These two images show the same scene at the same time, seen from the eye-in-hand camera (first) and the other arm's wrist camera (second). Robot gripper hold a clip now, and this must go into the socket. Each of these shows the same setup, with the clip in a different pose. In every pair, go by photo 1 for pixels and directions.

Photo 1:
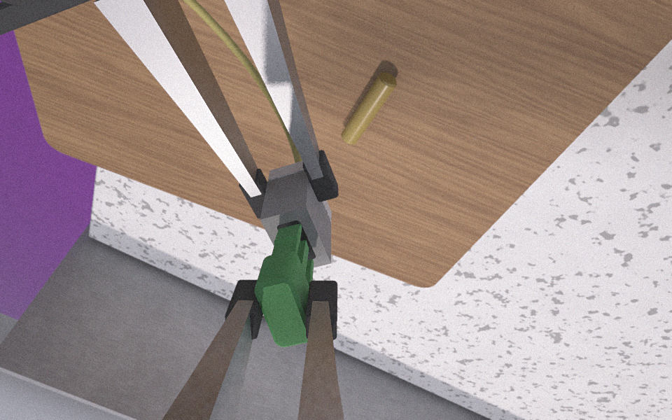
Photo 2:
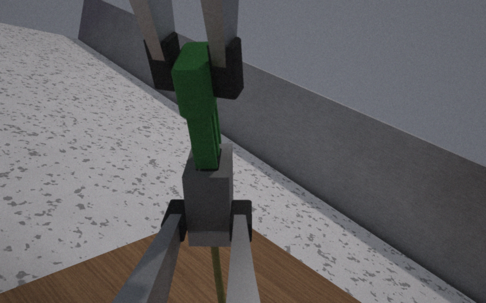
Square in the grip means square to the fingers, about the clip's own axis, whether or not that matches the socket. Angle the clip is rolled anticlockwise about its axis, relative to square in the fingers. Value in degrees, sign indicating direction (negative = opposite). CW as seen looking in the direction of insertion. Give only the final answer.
16
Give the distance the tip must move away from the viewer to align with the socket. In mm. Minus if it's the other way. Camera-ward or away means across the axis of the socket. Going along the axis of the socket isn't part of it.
-0.1
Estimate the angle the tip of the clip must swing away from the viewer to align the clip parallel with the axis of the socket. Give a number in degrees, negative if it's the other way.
-12

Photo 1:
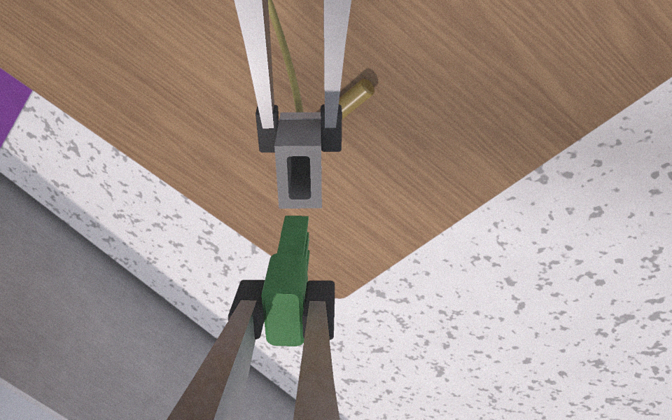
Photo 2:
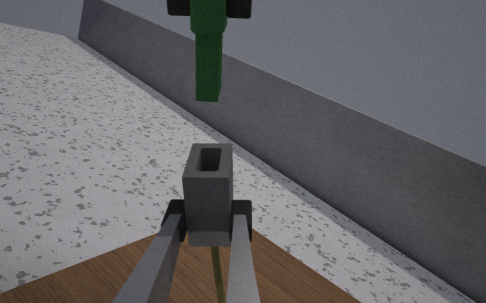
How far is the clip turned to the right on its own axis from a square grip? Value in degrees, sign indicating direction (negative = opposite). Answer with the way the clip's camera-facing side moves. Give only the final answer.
0
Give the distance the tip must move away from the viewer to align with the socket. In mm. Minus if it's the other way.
-9.5

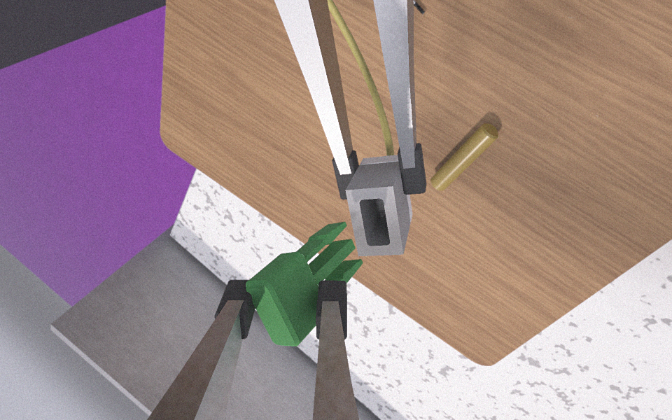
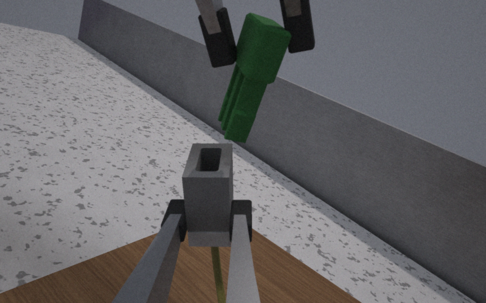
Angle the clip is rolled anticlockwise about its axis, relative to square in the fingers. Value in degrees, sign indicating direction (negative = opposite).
27
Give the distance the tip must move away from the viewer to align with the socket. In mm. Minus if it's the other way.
-5.4
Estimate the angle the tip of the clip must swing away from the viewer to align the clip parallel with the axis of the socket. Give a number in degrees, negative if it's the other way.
10

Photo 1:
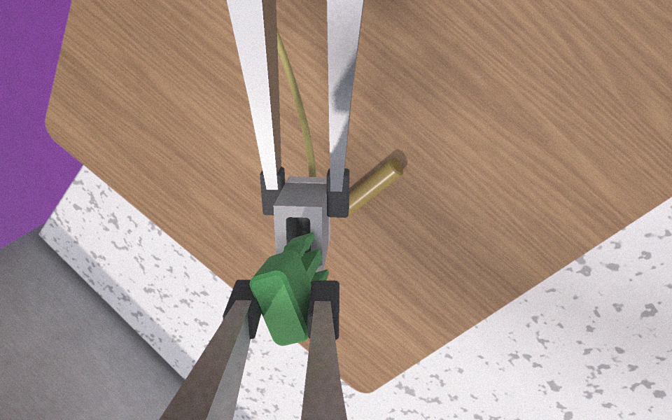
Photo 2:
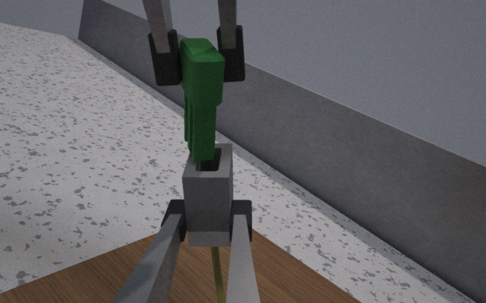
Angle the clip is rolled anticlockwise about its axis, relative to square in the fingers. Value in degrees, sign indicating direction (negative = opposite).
21
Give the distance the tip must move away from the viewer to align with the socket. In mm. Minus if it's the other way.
-3.1
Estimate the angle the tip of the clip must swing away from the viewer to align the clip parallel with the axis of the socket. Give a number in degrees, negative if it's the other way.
-4

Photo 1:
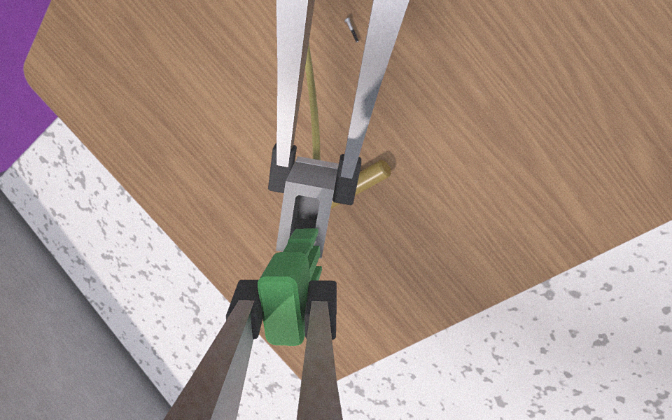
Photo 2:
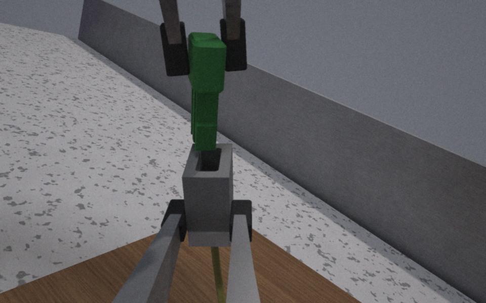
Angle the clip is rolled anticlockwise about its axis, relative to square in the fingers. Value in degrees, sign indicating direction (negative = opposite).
5
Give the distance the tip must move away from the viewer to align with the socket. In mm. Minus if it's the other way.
-8.5
